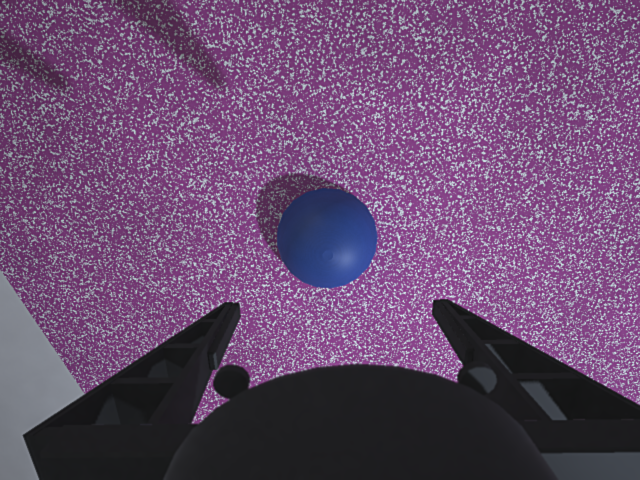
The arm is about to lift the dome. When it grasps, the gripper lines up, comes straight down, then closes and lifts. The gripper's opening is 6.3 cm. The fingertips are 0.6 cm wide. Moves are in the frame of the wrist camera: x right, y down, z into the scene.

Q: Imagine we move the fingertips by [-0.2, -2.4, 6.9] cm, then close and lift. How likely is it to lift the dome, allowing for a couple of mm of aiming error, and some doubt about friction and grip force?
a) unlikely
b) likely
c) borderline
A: a

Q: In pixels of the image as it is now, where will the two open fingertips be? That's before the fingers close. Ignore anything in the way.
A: [268, 238] and [385, 237]

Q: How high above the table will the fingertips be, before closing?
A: 1.9 cm
